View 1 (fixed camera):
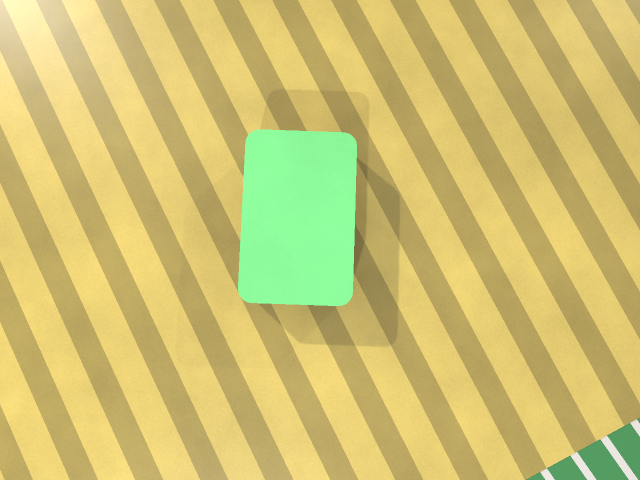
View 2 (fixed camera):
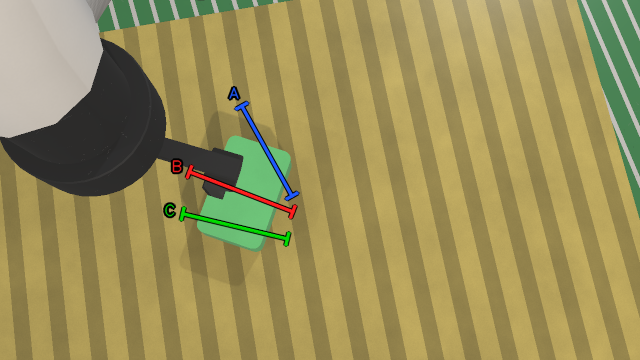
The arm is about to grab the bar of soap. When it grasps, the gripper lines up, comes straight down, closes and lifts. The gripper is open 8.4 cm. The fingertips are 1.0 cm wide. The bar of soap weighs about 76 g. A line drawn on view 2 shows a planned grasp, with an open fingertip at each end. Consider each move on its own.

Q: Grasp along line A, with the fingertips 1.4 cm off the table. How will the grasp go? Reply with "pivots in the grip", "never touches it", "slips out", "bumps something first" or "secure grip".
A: slips out

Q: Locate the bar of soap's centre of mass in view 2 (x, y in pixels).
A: (245, 194)

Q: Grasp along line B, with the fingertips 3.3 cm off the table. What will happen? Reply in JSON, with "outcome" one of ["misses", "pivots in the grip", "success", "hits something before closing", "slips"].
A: {"outcome": "misses"}
